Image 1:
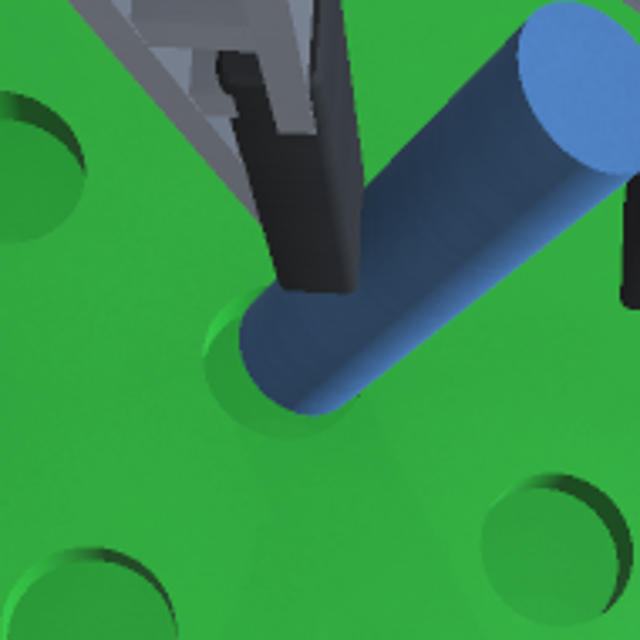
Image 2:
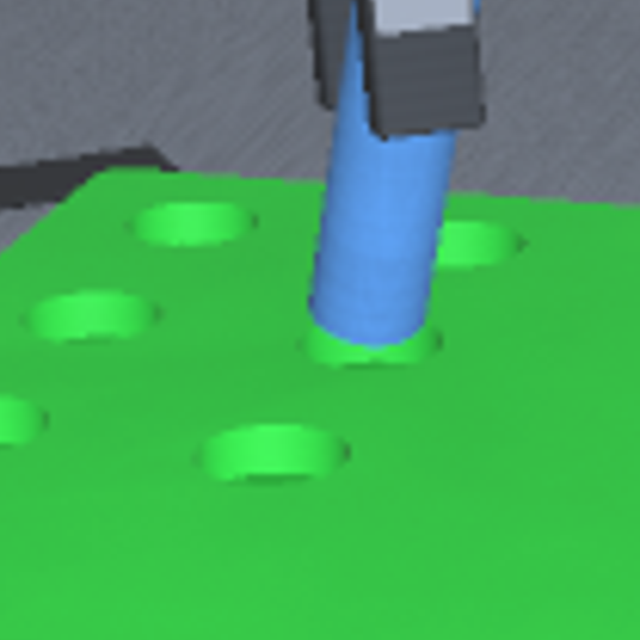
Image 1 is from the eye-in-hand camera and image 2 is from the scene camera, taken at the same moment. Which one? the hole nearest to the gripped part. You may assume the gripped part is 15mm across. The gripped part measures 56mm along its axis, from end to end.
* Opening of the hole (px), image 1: (284, 361)
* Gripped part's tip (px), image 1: (300, 351)
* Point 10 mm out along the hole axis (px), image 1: (291, 327)
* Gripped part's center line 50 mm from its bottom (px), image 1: (553, 124)
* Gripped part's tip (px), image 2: (367, 308)
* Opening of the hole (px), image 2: (371, 342)
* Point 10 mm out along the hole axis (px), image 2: (369, 268)
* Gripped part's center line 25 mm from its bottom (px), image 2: (392, 149)
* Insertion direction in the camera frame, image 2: [0.05, 0.91, 0.42]
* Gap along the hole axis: 5.2 mm
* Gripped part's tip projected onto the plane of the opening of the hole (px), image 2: (368, 346)
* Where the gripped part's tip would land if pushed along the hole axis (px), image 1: (296, 368)
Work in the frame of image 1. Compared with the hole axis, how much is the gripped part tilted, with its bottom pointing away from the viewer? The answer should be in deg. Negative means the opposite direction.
-7
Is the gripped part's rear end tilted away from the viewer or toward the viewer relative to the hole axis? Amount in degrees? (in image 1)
Away, 7 degrees
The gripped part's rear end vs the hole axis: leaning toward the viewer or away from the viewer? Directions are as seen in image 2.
Toward
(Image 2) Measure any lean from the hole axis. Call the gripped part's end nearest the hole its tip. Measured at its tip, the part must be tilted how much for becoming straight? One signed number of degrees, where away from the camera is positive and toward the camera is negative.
-19°
